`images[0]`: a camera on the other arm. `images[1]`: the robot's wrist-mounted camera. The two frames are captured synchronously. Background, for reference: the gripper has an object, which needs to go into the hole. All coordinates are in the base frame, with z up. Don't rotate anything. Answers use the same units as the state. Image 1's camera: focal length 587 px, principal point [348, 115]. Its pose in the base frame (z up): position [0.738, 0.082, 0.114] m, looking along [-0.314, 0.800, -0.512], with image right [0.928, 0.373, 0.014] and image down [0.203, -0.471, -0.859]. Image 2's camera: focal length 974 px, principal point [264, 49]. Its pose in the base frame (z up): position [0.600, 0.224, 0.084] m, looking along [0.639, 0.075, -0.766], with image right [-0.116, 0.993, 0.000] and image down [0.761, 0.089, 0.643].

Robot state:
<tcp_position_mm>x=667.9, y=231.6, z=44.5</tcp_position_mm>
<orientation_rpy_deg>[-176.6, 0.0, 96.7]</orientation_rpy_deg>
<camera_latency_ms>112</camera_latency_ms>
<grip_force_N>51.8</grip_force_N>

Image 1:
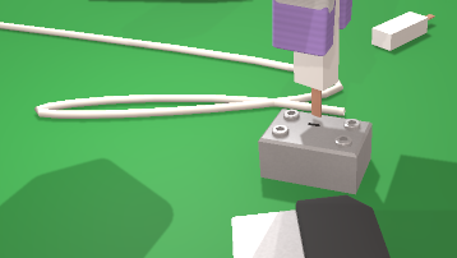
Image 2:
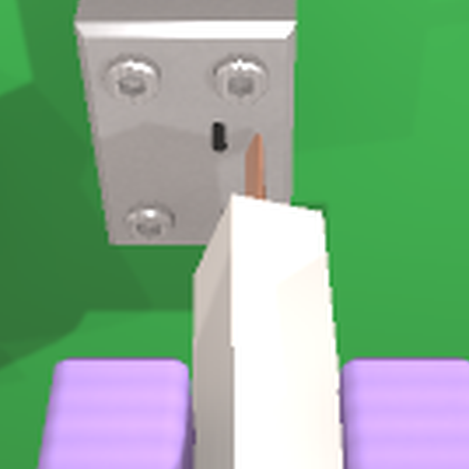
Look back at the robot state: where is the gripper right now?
x=667.9, y=231.6, z=44.5
